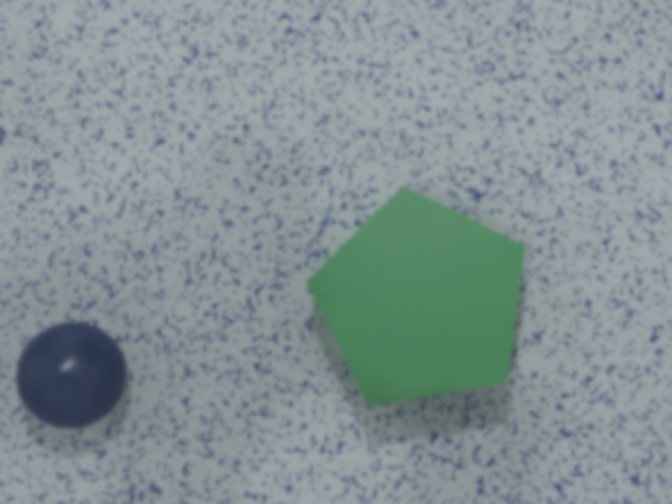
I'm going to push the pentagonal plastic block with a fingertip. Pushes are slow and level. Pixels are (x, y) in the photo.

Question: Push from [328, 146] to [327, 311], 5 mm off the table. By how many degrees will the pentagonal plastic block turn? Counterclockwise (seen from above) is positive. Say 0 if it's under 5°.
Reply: 33
